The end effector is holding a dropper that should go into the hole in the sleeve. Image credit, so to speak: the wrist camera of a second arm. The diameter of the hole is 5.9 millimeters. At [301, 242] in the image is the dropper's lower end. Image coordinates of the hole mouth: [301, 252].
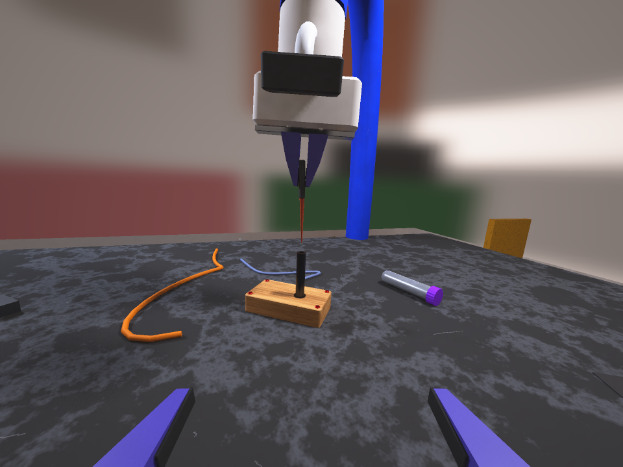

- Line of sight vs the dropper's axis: 71°
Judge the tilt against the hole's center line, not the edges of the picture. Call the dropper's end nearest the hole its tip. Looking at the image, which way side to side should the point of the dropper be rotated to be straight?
Left
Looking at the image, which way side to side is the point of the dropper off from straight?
Right
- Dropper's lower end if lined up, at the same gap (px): [301, 243]
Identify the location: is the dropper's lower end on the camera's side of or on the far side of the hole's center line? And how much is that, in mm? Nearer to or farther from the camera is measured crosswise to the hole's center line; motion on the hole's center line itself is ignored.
Unclear from this view: probably between 9 mm to the camera's side and 9 mm to the far side. A closer look or another angle would help.
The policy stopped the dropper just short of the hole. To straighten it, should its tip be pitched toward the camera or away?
Its tip should be pitched toward the camera.
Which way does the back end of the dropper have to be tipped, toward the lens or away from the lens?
Away from the lens
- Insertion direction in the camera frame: [-0.05, 0.98, 0.21]
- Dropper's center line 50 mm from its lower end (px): [301, 201]
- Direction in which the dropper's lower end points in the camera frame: [-0.02, 0.96, 0.29]
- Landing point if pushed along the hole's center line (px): [301, 251]
